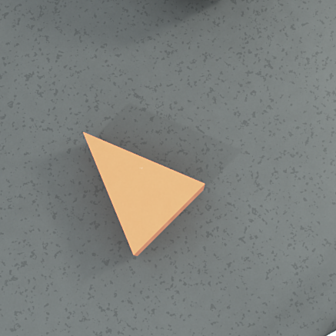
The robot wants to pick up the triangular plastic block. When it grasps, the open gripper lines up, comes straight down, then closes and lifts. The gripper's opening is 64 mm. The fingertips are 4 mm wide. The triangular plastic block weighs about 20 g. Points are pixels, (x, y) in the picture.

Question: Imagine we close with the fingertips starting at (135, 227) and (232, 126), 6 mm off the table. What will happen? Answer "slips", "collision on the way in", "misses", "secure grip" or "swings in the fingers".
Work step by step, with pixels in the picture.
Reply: Way in: a finger hits the triangular plastic block at (130, 223).
Answer: collision on the way in
